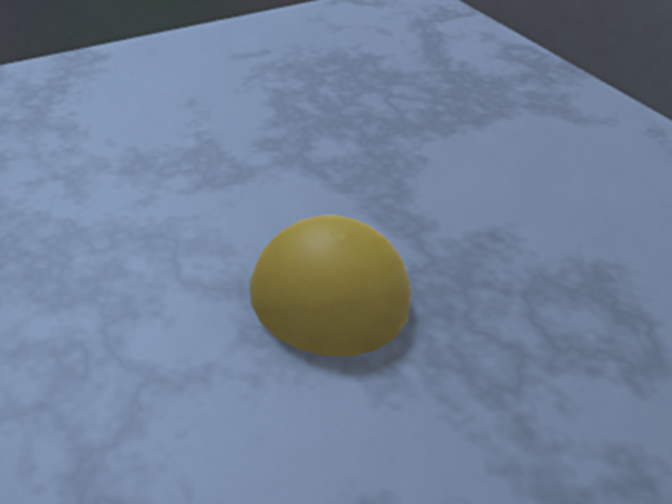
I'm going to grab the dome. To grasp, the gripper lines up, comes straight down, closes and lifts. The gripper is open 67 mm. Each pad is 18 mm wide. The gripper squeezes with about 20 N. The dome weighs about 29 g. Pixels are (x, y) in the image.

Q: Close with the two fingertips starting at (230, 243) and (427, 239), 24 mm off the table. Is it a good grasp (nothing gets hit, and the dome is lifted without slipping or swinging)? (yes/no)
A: no
